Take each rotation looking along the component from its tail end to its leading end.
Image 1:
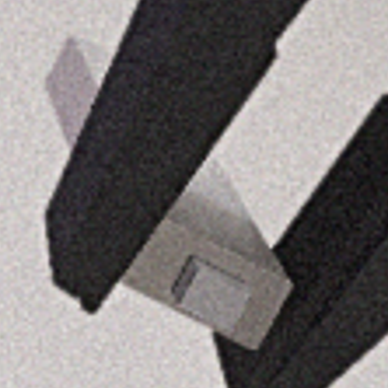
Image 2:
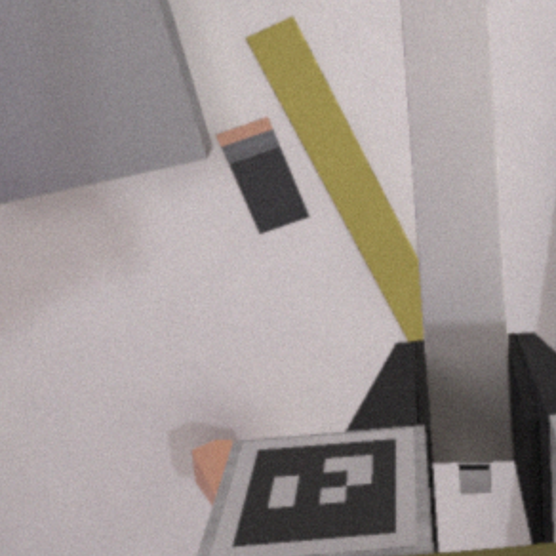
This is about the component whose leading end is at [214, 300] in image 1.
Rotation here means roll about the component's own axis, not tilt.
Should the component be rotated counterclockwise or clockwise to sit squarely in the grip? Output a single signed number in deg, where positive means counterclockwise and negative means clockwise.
6.5
